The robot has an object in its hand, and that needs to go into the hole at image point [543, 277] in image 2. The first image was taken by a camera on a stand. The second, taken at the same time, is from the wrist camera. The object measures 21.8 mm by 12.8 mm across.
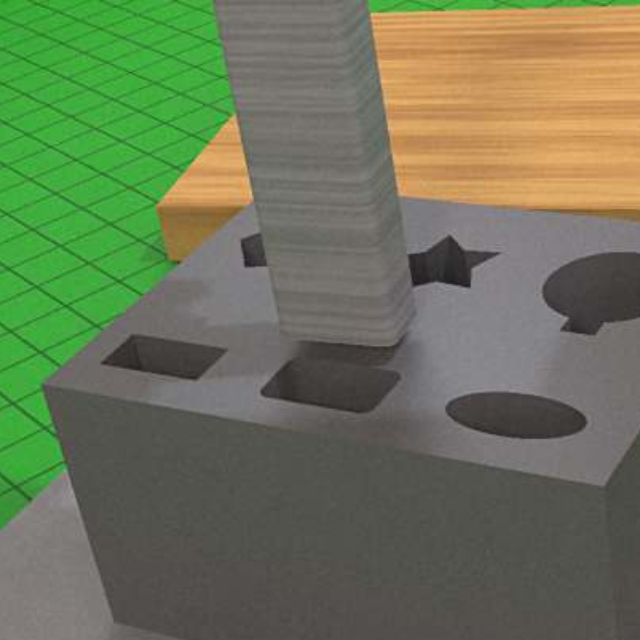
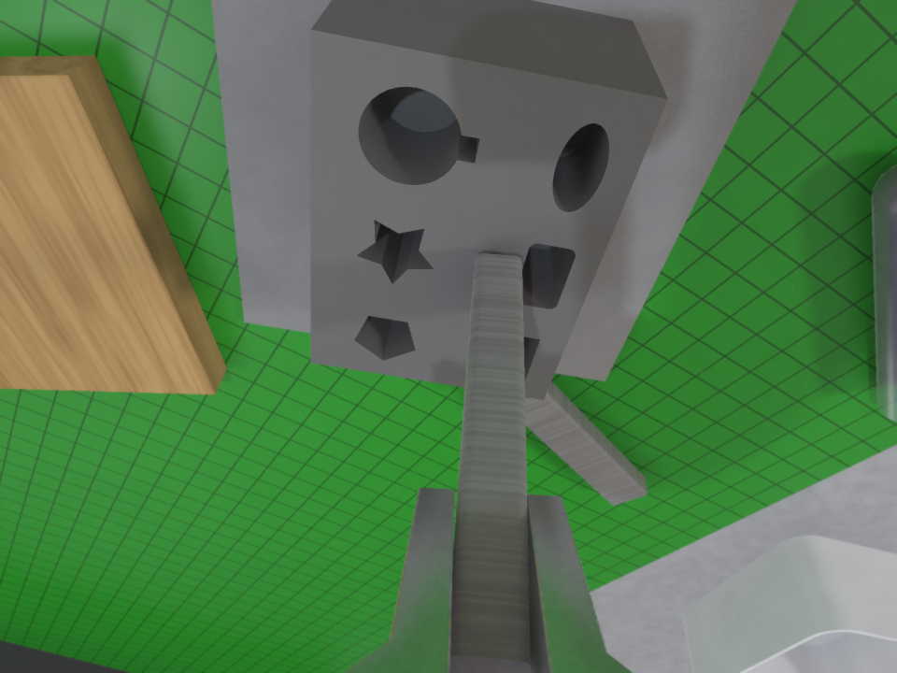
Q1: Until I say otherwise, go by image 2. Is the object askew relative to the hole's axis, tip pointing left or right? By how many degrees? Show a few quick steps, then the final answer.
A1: Tip at (495, 286)
50 mm back along its center line: (491, 428)
If it were straight, that would be at (491, 428)
The difference has a component of 0.0 px right
At about 4.5 px/mm, that's 0.0 / 4.5 = 0.0 mm
Its rear end leans asin(0.0 / 50) = 0° that way
So: 0°
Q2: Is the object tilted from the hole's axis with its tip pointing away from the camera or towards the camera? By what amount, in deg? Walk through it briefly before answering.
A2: If it were straight, the object would be seen about 39° from end-on
It's seen about 39° from end-on
Its rear end leans 39 - 39 = 0°
So: 0°
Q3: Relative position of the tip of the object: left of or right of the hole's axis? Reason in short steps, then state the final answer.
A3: Tip at (495, 286), hole at (543, 277)
Gap along the axis ≈ 3.7 mm
Pushed straight in, it lands at (495, 277)
Its miss has a component of 47.8 px left
Scale that way ≈ 3.54 px/mm
Offset = 47.8 / 3.54 = 13.5 mm
So: Left
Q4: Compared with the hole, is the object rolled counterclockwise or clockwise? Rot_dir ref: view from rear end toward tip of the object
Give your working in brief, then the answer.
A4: Across its tip, its midline runs from (472, 284) to (518, 288)
Matched to the hole, that would run from (473, 282) to (517, 289)
So it's rolled about 6° counterclockwise
So: Counterclockwise
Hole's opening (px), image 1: (330, 384)
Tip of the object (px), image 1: (349, 323)
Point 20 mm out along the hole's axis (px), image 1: (310, 280)
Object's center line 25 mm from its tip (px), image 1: (325, 193)
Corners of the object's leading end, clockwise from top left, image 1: (307, 300), (420, 309), (393, 347), (277, 338)
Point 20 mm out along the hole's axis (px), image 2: (546, 325)
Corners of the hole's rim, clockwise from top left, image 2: (530, 242), (577, 250), (555, 310), (512, 302)
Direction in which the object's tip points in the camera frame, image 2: [0.07, -0.69, 0.72]
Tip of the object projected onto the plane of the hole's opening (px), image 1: (352, 341)
